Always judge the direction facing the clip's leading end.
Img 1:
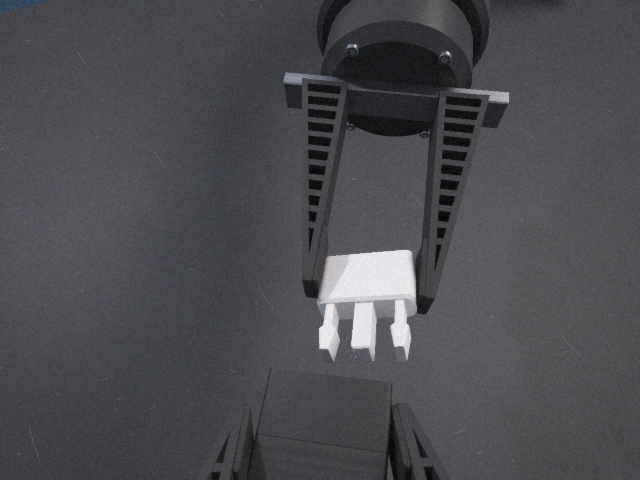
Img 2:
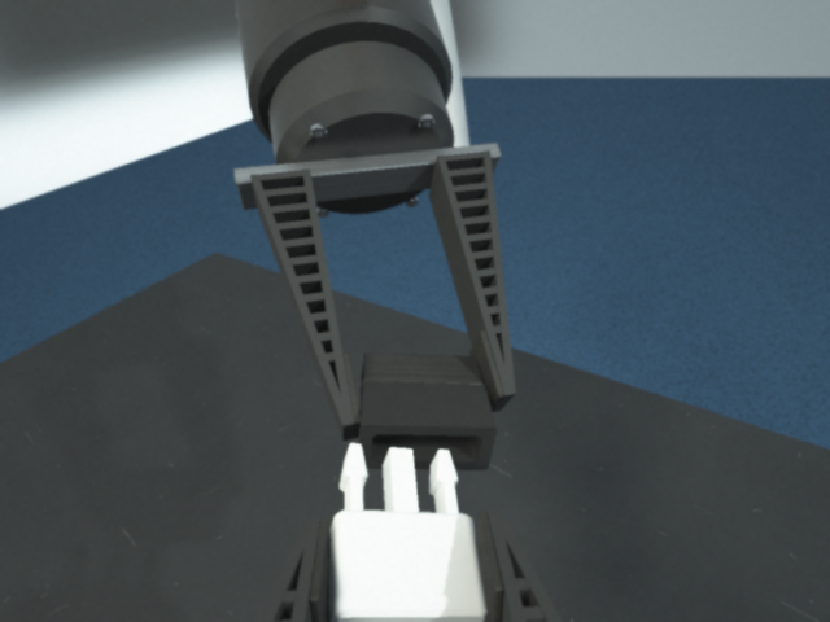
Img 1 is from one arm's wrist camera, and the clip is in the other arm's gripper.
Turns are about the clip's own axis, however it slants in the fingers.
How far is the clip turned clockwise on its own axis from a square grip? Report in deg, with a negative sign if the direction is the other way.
-15
